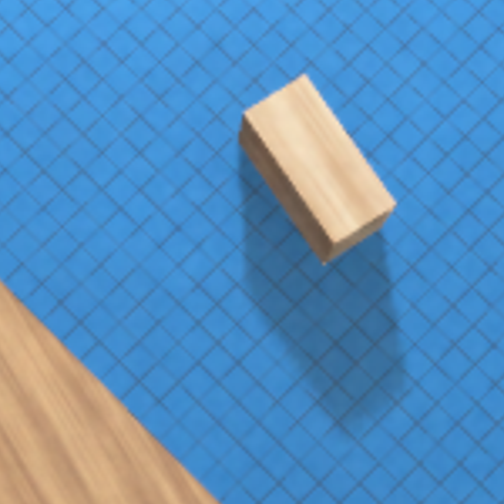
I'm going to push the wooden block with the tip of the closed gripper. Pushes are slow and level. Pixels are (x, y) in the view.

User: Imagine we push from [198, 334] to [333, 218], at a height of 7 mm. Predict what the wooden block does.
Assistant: It slides, and turns counterclockwise by about 40° (seen from above).
